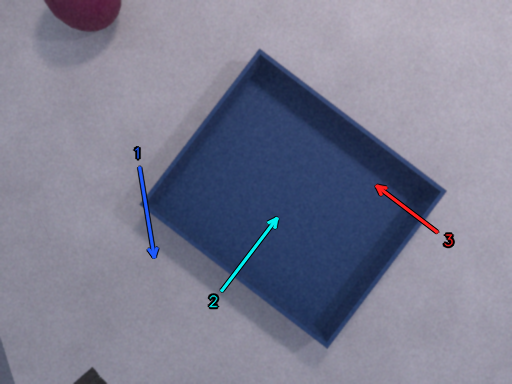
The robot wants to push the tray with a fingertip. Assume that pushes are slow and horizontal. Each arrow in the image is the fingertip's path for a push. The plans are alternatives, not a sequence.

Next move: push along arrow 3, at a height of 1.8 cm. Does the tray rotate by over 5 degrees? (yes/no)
yes

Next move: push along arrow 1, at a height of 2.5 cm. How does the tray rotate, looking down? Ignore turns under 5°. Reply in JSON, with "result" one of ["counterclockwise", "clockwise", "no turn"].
{"result": "counterclockwise"}
